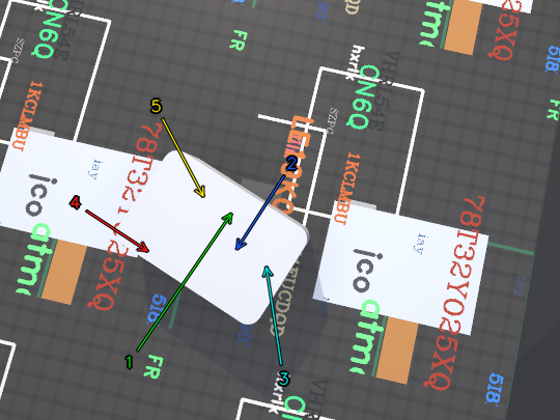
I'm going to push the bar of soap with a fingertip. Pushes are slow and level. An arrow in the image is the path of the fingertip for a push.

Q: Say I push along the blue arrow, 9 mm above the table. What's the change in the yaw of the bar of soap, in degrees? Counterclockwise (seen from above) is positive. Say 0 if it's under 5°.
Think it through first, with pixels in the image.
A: The push goes from (284, 175) to (237, 248).
In the image, it goes mostly down.
The center of mass is at (218, 234).
The push's line passes right of the center of mass.
Pushing down, right of the center of mass, turns it clockwise.
Answer: -27
